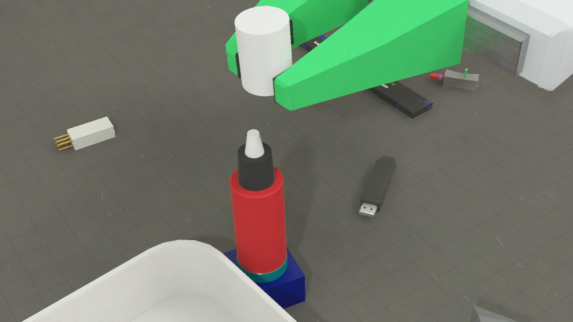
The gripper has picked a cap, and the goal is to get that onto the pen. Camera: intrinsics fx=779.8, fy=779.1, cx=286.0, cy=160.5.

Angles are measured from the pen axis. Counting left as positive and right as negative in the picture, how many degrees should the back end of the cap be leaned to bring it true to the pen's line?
-2°
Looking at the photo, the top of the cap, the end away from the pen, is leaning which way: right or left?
left
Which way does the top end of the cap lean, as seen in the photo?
Left
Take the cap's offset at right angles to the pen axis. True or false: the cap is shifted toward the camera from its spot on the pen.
False
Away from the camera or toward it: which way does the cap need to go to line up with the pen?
toward
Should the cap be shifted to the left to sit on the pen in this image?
Yes
